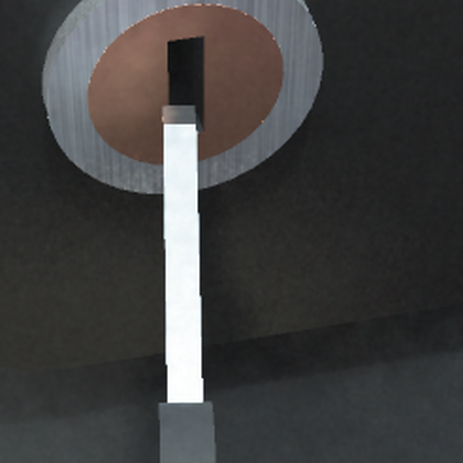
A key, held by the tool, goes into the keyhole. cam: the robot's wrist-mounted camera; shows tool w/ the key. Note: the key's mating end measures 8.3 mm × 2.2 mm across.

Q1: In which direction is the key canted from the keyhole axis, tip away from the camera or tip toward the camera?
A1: Toward

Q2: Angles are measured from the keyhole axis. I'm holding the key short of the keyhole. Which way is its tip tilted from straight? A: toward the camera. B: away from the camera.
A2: A

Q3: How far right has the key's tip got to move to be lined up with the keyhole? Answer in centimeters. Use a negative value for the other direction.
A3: 0.11

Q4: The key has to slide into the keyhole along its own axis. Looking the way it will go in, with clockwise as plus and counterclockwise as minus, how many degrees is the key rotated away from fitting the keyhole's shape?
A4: -2°

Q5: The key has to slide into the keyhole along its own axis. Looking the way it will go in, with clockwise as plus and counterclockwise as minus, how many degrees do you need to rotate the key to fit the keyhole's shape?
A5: +2°

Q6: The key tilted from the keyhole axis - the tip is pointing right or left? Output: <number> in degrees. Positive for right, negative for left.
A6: 16
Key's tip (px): [178, 114]
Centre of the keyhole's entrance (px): [186, 87]
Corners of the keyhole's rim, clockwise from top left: [167, 40], [204, 35], [203, 132], [168, 137]
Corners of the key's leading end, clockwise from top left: [163, 105], [194, 105], [194, 122], [163, 122]
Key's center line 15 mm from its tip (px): [182, 314]
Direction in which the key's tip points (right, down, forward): [-0.01, -0.94, 0.35]
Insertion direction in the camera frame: [-0.19, -0.73, 0.66]
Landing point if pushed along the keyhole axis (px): [170, 90]
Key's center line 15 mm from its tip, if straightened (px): [228, 262]
